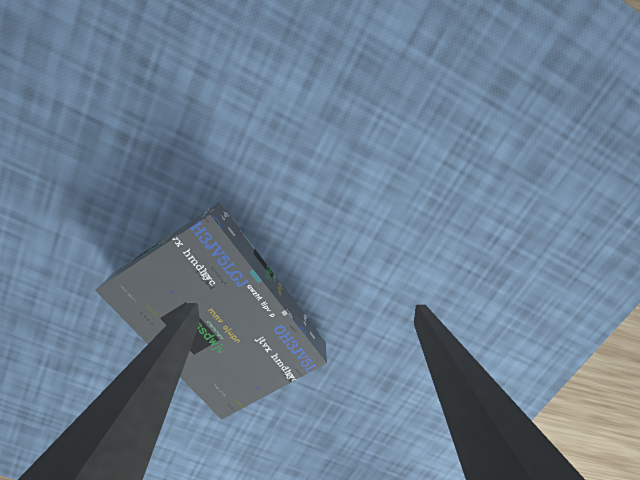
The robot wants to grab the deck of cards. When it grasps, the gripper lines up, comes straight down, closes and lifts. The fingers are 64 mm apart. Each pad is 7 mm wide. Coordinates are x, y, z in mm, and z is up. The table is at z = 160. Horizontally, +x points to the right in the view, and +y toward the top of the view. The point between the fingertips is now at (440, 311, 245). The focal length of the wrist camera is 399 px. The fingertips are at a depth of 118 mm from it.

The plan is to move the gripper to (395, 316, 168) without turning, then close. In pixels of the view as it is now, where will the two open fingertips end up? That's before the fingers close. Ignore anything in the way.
(143, 216) and (280, 218)

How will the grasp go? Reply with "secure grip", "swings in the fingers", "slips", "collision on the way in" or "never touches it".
slips
